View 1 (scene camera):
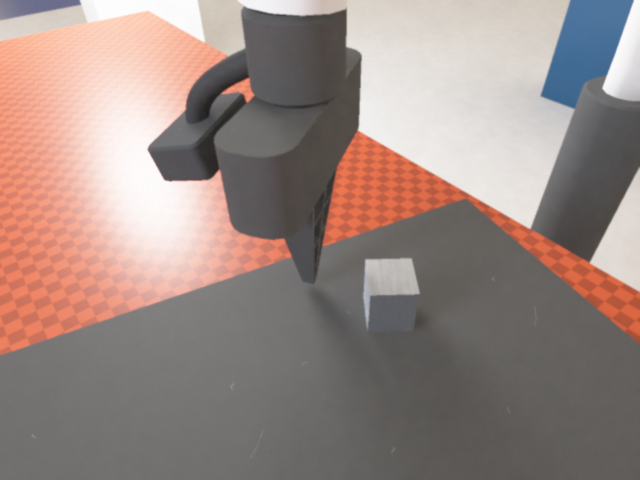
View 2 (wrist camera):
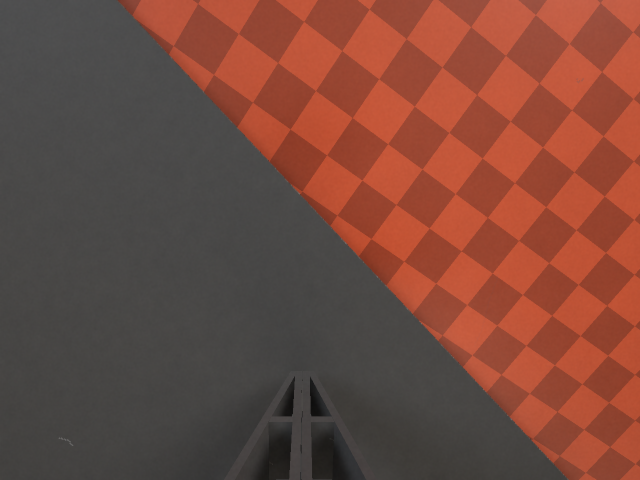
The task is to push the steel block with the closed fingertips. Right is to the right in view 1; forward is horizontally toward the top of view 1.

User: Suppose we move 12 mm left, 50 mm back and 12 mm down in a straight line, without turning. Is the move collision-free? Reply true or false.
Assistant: false
